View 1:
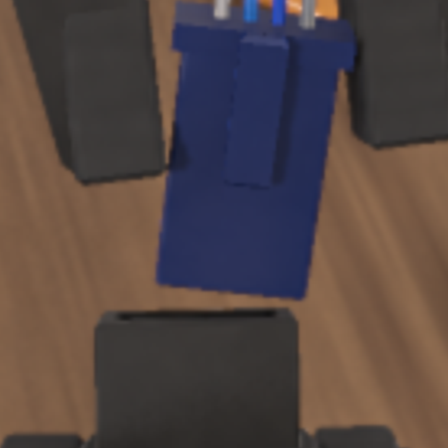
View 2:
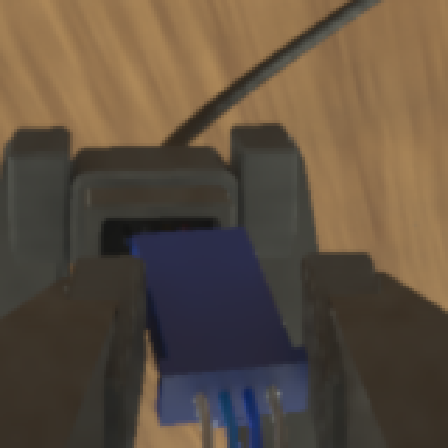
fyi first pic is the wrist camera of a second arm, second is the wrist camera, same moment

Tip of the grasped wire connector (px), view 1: (230, 280)
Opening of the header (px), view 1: (196, 314)
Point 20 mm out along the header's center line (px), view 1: (192, 38)
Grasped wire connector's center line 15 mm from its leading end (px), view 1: (255, 88)
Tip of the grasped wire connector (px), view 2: (188, 248)
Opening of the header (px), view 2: (160, 244)
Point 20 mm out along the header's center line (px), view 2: (175, 299)
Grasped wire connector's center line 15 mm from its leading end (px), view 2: (222, 353)
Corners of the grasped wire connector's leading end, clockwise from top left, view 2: (132, 233), (245, 224), (242, 263), (130, 273)
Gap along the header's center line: 2.4 mm
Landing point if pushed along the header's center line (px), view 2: (186, 243)
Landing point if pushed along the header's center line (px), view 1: (230, 313)

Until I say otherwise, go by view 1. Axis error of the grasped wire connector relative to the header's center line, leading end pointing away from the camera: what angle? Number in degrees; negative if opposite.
23

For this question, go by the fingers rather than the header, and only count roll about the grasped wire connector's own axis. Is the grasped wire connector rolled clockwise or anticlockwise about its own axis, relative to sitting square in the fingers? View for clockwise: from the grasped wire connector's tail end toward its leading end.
Clockwise

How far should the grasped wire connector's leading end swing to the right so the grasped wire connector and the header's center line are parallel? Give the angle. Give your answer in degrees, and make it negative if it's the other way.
7

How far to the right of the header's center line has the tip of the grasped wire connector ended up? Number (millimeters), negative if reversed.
2.5

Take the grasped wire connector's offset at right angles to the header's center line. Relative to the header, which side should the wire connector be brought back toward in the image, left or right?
Left
